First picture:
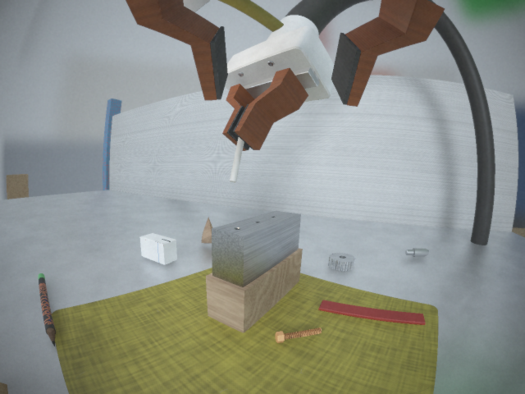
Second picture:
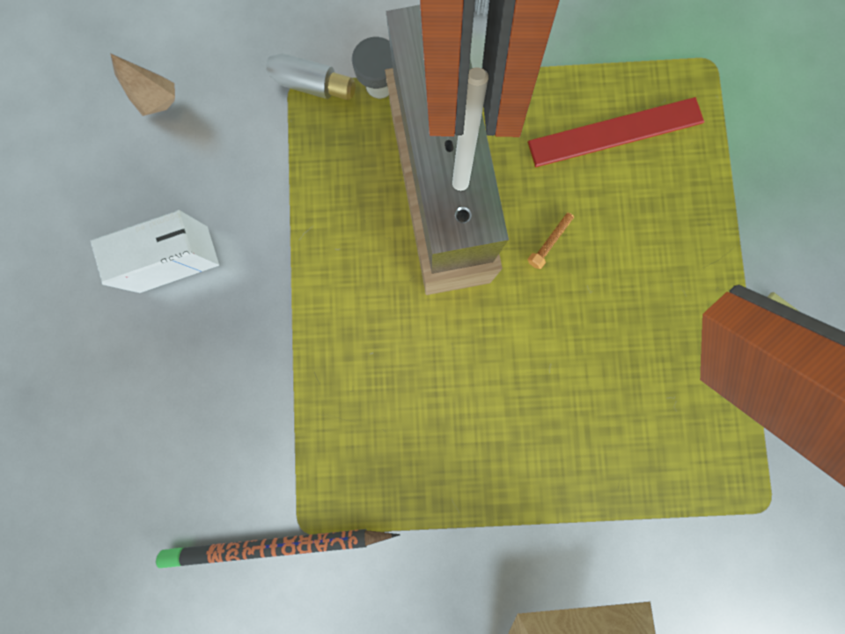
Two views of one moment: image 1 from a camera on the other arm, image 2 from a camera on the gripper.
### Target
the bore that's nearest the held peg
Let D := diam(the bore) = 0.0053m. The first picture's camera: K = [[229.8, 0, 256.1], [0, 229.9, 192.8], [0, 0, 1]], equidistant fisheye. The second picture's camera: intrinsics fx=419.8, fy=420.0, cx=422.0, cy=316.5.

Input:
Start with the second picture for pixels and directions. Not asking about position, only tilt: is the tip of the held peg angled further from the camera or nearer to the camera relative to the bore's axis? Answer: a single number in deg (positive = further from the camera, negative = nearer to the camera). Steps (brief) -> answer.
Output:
Tip at [460, 184]
30 mm back along its center line: [472, 107]
If it were straight, that would be at [470, 131]
The difference has a component of 24.7 px further from the camera
At about 4.14 px/mm, that's 24.7 / 4.14 = 6.0 mm
Its rear end leans asin(6.0 / 30) = 12° that way, so its tip points nearer to the camera
=> -12
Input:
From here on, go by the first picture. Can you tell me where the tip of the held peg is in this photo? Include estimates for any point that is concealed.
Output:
[232, 182]
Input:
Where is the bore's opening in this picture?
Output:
[237, 228]
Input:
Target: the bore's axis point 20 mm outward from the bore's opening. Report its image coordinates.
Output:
[238, 201]
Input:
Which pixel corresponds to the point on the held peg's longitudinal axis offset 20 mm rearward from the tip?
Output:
[238, 155]
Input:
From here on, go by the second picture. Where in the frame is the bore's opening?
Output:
[463, 215]
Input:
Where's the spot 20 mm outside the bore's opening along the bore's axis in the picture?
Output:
[468, 195]
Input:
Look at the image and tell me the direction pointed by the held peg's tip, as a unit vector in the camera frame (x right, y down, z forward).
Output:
[0.00, 0.29, 0.96]
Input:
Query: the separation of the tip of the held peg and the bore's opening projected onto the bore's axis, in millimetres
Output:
34.0 mm
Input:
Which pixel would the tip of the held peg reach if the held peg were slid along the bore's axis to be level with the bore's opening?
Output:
[453, 221]
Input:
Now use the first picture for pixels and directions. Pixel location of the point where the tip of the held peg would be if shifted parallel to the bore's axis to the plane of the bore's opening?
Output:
[231, 228]
